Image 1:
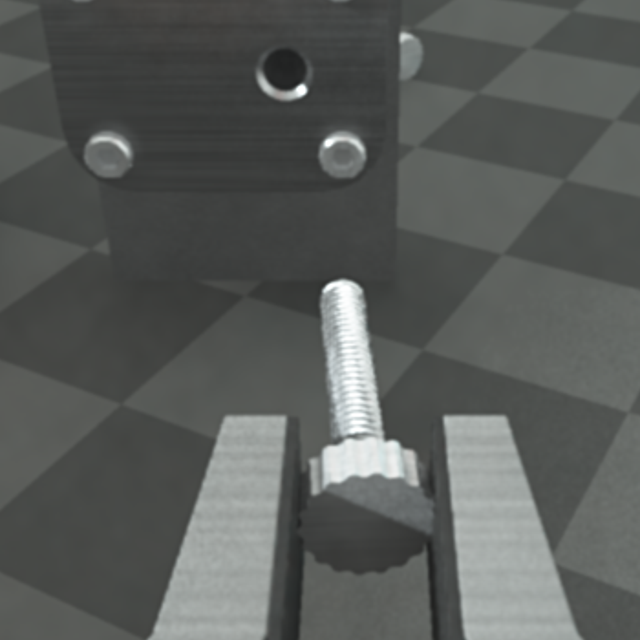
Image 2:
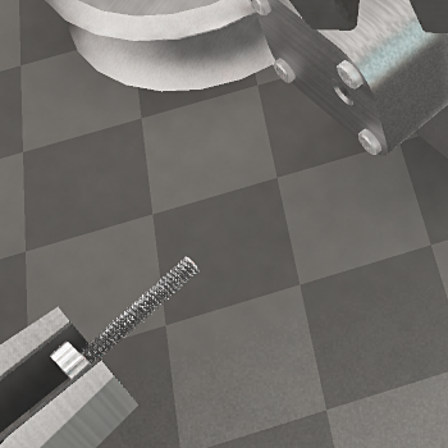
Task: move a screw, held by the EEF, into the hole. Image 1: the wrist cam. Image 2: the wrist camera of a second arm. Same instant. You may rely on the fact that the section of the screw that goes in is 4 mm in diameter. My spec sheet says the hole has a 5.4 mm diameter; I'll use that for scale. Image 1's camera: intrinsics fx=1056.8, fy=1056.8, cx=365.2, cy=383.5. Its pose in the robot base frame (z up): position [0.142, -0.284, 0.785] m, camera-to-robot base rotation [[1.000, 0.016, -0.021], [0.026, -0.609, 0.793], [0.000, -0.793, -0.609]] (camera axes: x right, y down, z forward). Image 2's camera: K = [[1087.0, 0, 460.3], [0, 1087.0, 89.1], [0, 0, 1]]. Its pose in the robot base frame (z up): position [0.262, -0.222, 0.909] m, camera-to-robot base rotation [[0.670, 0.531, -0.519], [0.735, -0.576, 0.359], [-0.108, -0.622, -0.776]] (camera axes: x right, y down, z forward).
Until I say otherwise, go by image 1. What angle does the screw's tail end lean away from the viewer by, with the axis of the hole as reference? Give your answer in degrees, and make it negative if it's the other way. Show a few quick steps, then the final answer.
Tip at (342, 298)
20 mm back along its center line: (358, 440)
If it were straight, that would be at (337, 443)
The difference has a component of 5.2 px toward the viewer
At about 10.19 px/mm, that's 5.2 / 10.19 = 0.5 mm
Its tail end leans asin(0.5 / 20) = 1° that way, so its tip points away from the viewer
Answer: -1

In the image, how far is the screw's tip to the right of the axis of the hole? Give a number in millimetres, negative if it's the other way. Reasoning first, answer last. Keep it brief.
Tip at (342, 298), hole at (284, 72)
Gap along the axis ≈ 44.8 mm
Pushed straight in, it lands at (348, 100)
Its miss has a component of 66.3 px to the right
Scale that way ≈ 8.19 px/mm
Offset = 66.3 / 8.19 = 8.1 mm
Answer: 8.1

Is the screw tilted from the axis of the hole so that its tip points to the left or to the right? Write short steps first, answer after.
Tip at (342, 298)
20 mm back along its center line: (358, 440)
If it were straight, that would be at (337, 443)
The difference has a component of 20.1 px to the right
At about 13.35 px/mm, that's 20.1 / 13.35 = 1.5 mm
Its tail end leans asin(1.5 / 20) = 4° that way, so its tip points to the left
Answer: Left

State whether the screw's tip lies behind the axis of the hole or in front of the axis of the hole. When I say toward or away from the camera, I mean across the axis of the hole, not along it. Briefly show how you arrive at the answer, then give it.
Image 1: tip at (342, 298), hole at (284, 72)
Image 2: tip at (192, 263), hole at (342, 92)
Let g be the gap along the axis, d the offset away from image 1's camera, and s the offset to the right in image 1
s ≈ 8.1 mm
In image 1 it looks 18.2 mm out along the axis: 0.37 g + 0.93 d - 0.08 s = 18.2
In image 2 it looks 42.3 mm out along the axis: 0.96 g + 0.25 d - 0.15 s = 42.3
Solving: g = 44.7 mm, d = 2.5 mm
Answer: Behind
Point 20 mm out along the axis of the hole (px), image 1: (273, 143)
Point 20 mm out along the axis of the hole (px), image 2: (266, 151)
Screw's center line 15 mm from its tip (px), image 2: (130, 319)
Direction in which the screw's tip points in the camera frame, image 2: [0.66, -0.62, 0.42]
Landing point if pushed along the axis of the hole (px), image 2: (369, 122)

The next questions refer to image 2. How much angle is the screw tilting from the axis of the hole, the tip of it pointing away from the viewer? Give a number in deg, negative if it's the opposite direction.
3
